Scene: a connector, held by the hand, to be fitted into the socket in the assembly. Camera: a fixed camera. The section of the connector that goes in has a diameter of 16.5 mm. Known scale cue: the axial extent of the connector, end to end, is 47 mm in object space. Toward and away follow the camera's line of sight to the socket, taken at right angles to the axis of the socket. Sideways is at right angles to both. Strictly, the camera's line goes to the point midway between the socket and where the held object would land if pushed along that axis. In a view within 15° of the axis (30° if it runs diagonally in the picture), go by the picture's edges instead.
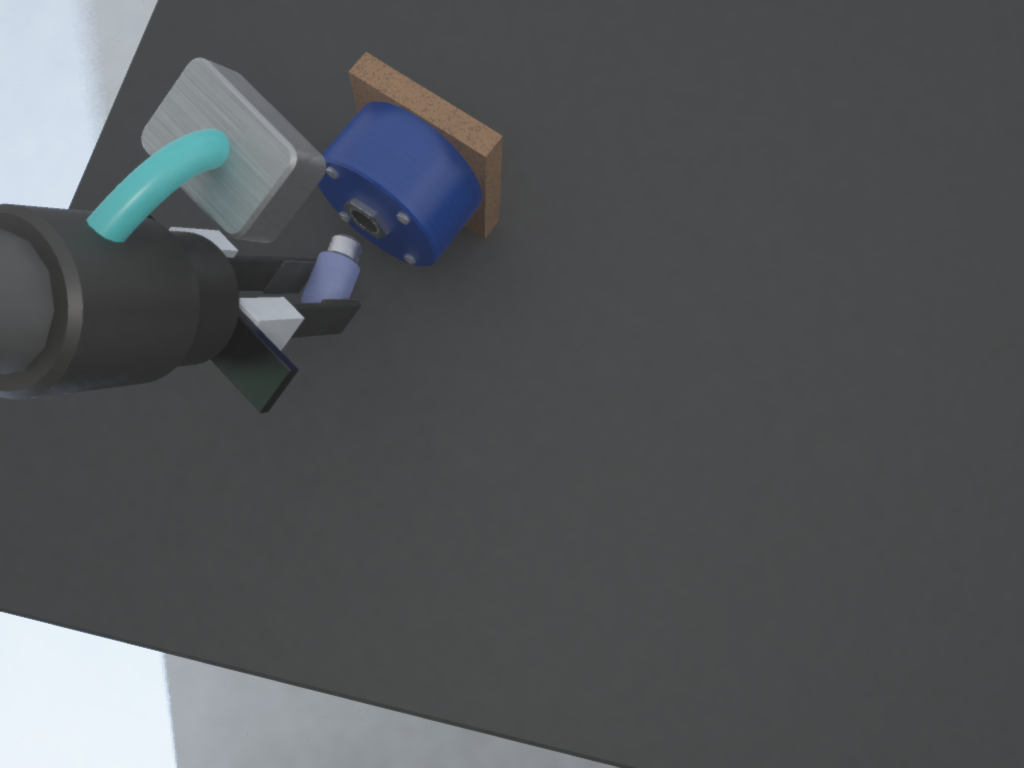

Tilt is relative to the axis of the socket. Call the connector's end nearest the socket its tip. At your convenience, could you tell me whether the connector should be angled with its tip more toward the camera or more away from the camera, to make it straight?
Toward

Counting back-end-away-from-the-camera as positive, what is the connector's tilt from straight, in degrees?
-7 degrees

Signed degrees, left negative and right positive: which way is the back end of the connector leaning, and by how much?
+16°
